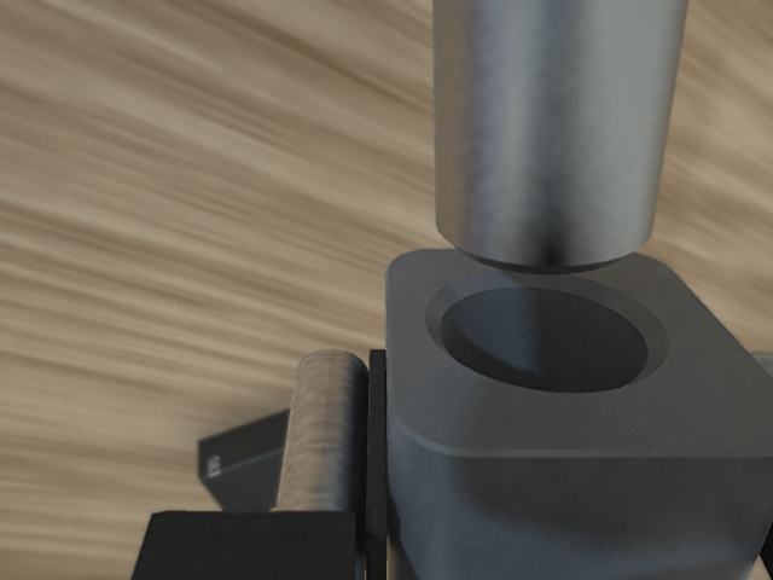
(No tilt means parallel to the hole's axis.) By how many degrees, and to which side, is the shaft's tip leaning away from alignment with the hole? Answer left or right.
3 degrees, right

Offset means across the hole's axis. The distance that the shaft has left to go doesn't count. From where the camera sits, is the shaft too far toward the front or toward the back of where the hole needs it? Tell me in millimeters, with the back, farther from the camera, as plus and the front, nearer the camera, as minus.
-1.7 mm

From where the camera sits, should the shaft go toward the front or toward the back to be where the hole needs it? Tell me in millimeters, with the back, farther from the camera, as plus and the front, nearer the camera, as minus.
+1.7 mm

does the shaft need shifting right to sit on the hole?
yes
